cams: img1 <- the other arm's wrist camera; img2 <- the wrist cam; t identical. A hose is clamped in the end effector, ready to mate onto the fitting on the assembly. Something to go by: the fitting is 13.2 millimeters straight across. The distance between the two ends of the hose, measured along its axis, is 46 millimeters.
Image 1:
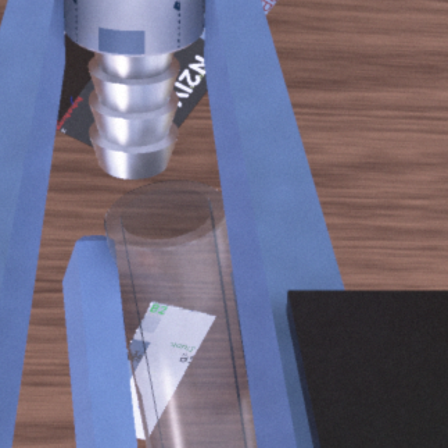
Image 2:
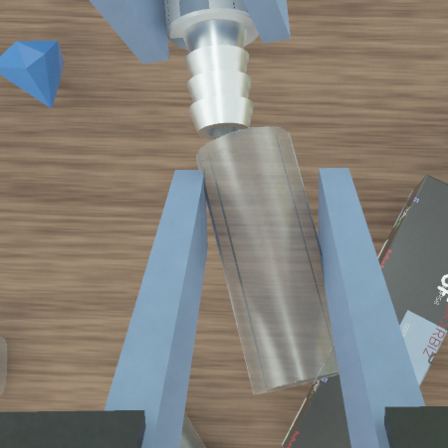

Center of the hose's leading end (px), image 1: (165, 212)
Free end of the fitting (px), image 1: (133, 161)
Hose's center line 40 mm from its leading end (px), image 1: (201, 424)
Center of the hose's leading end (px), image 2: (242, 145)
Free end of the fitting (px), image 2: (223, 131)
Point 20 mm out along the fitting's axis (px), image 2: (231, 228)
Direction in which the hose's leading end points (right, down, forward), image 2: [-0.24, -0.94, 0.23]
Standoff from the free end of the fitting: 5.4 mm
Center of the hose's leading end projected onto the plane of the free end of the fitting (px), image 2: (240, 119)
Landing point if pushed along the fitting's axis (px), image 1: (166, 180)

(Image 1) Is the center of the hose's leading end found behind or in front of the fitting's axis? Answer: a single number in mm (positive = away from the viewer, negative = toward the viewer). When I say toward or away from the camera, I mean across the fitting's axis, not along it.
-5.4

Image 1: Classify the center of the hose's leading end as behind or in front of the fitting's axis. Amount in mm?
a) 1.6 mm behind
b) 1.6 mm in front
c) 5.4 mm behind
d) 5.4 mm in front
d

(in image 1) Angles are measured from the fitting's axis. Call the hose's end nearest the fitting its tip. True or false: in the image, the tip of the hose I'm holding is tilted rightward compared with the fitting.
False

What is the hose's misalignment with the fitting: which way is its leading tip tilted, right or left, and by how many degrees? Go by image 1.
Left, 8.9 degrees

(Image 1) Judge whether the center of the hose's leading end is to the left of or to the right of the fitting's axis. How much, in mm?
Right, 4.9 mm

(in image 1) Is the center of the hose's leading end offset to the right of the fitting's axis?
Yes

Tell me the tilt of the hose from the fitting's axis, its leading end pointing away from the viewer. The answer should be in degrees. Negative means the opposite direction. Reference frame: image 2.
1.5

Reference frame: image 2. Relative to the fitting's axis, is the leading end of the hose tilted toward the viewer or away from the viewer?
Away
